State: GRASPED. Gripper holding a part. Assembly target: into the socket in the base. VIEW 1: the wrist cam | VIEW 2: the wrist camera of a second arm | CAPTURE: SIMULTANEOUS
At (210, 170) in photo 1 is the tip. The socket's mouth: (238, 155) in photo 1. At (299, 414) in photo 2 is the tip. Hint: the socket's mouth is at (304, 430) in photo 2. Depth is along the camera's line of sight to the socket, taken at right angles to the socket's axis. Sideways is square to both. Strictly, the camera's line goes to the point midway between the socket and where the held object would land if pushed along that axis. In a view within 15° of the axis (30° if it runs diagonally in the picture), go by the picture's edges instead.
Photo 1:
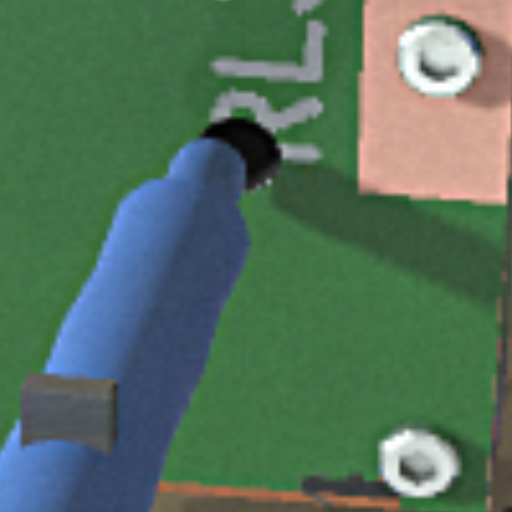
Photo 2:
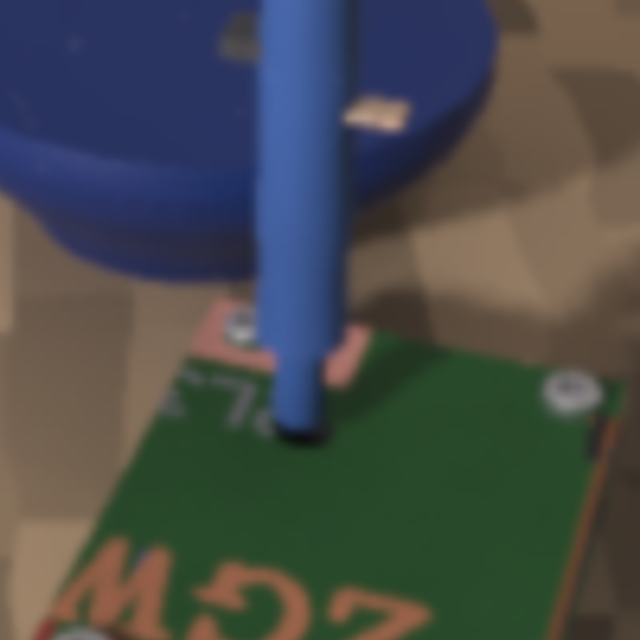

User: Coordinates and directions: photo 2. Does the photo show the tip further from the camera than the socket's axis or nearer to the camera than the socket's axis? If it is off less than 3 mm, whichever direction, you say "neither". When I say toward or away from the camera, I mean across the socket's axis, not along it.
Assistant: neither
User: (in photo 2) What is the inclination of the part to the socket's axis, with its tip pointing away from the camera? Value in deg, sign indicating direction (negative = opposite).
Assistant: +1
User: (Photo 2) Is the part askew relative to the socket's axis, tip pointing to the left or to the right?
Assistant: right
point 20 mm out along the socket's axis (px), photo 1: (189, 296)
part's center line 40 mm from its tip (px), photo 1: (81, 469)
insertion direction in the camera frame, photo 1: [-0.02, -0.44, 0.90]
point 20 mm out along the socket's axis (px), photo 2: (317, 272)
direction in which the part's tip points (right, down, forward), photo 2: [0.00, 0.78, 0.62]
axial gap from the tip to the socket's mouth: 3.2 mm
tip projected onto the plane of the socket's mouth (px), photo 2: (297, 438)
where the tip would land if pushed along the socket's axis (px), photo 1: (217, 150)
